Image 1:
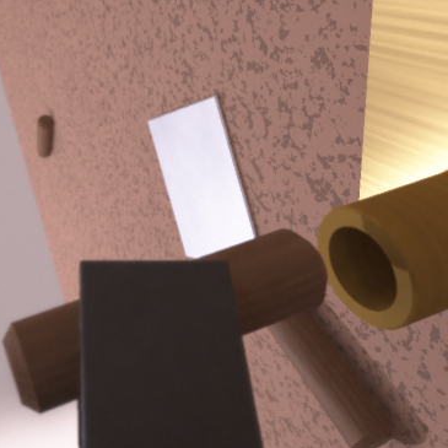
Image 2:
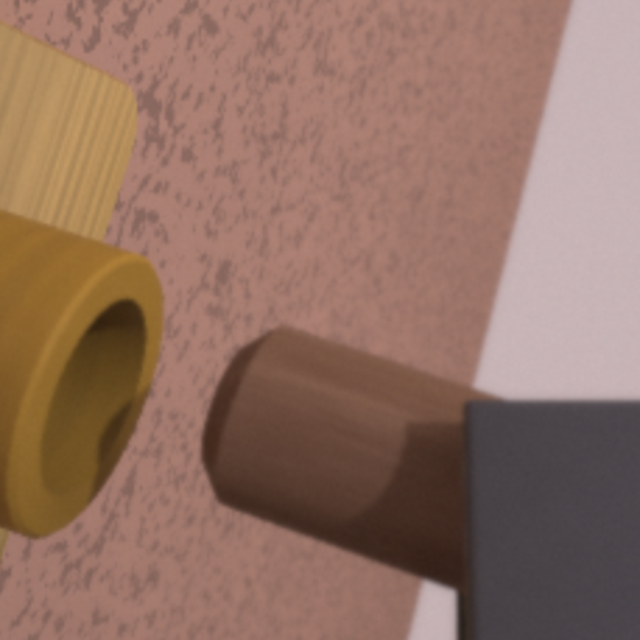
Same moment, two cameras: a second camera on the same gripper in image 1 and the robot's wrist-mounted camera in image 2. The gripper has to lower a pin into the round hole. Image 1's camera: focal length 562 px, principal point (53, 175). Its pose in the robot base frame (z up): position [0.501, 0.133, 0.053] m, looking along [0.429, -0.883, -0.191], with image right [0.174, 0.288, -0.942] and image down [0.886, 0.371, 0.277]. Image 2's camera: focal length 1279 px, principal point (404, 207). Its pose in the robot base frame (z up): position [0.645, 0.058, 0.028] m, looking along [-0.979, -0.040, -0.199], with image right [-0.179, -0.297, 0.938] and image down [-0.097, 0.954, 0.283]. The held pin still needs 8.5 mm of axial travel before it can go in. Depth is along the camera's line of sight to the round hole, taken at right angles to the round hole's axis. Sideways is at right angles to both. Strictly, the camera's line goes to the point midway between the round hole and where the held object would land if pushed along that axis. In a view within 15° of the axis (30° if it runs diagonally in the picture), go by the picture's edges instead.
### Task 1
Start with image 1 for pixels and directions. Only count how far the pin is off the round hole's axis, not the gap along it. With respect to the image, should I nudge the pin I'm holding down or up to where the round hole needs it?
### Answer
down

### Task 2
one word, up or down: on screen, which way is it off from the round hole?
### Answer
up
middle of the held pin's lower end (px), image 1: (307, 264)
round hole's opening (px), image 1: (360, 268)
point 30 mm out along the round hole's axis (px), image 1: (193, 330)
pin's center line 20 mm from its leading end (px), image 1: (194, 305)
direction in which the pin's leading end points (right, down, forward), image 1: [0.94, -0.28, 0.20]
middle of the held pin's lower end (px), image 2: (230, 405)
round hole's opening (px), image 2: (96, 396)
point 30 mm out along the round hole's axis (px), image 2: (512, 542)
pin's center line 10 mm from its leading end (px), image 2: (363, 452)
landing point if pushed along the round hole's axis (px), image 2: (121, 367)
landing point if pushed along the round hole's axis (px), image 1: (351, 247)
